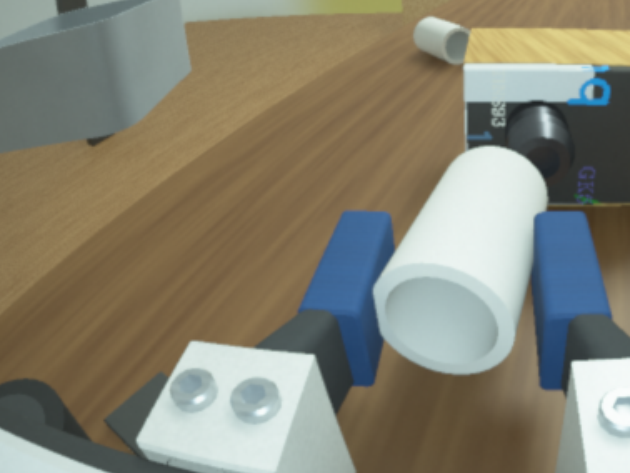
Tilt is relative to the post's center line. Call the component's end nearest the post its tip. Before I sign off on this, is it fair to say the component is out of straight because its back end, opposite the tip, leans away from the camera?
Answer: No
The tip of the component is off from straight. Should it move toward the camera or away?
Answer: toward
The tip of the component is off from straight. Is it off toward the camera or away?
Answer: away
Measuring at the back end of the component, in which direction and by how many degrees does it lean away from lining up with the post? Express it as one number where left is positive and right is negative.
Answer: +11.3°
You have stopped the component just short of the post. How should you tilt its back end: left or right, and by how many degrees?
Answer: Right, 11.3°
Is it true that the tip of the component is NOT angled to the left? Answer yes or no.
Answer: yes
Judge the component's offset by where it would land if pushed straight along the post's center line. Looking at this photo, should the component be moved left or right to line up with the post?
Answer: It should be moved right.
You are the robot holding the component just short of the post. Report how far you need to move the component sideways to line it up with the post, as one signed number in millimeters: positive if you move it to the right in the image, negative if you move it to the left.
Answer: +11.7 mm
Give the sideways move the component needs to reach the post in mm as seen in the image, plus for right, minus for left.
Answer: +11.7 mm
